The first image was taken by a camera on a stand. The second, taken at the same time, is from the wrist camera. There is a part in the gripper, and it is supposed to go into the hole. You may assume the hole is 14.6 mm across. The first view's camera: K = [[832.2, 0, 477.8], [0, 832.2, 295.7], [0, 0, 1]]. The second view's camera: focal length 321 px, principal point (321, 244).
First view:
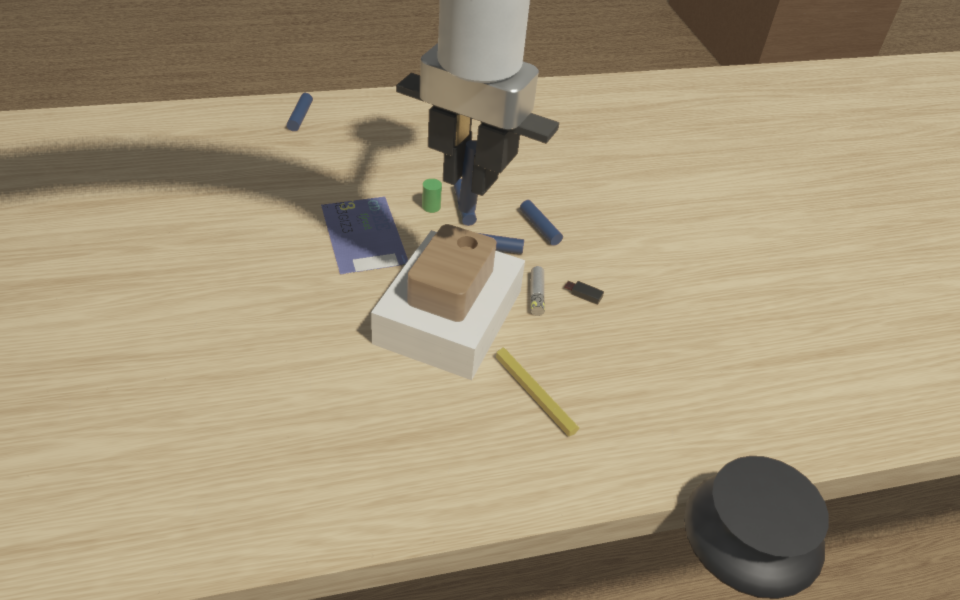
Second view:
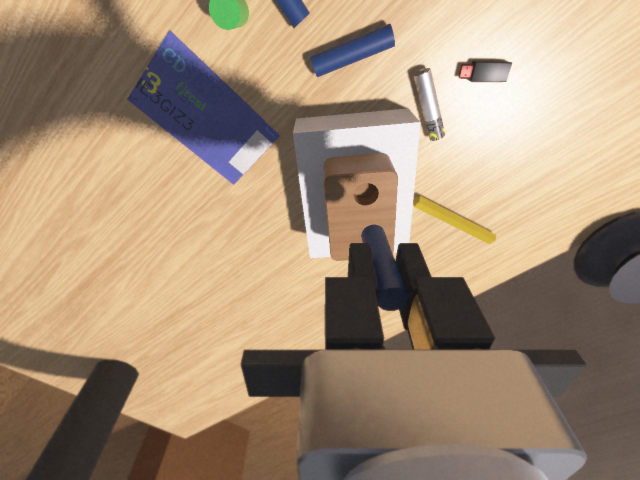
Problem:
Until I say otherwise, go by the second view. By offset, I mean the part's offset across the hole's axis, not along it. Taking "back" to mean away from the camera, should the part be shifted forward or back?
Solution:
forward
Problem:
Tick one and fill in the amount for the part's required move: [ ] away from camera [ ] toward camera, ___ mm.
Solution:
Toward camera, 4.8 mm
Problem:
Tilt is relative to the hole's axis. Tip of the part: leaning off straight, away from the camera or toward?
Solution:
Away
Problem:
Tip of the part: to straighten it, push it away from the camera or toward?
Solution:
Toward
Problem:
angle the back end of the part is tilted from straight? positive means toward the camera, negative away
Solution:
+4°
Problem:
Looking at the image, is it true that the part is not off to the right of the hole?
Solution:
Yes
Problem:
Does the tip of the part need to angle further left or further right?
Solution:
Further right
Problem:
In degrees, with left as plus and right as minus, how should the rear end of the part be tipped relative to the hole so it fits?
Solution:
+2°
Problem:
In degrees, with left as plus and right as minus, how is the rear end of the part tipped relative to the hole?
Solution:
-2°
